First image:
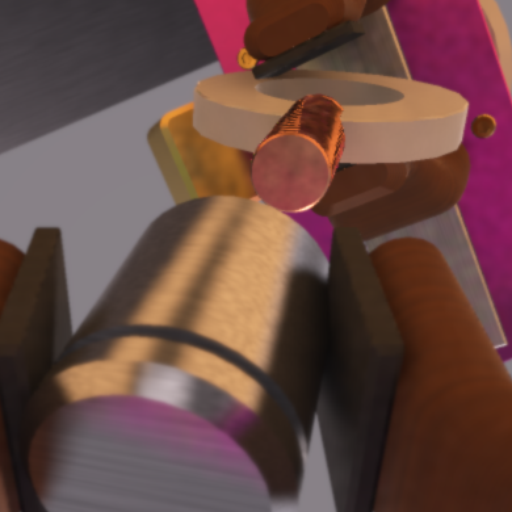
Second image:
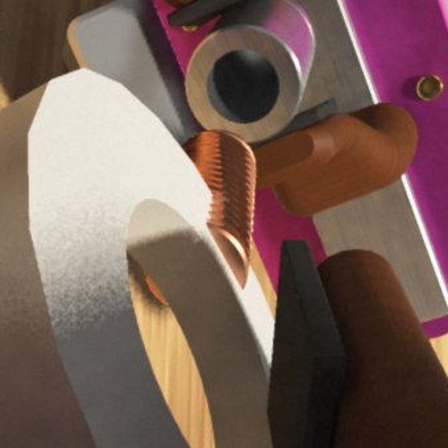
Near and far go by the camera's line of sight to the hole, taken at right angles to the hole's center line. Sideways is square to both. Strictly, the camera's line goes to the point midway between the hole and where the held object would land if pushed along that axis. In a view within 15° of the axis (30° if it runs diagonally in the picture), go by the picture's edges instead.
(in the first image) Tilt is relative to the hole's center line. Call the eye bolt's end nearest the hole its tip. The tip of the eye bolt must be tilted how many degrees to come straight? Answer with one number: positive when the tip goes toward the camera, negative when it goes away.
-6.5°
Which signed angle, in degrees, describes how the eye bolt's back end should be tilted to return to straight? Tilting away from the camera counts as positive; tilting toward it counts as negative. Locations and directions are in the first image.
-6.5°
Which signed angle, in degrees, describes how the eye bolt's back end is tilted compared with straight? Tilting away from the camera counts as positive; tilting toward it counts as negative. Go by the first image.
+6.5°
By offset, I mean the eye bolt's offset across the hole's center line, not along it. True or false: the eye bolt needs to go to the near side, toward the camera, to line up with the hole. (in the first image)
True
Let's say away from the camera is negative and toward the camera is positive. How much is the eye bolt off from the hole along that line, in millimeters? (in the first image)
-1 mm
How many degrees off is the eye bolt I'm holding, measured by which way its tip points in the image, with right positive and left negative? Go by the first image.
-2.8°
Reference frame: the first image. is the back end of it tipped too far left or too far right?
right
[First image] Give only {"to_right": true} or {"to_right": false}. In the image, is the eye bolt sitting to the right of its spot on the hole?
{"to_right": true}
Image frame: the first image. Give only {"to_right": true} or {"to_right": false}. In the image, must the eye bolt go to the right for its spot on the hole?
{"to_right": false}
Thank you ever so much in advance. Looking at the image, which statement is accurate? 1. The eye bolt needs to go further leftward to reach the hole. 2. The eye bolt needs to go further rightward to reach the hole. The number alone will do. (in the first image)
1
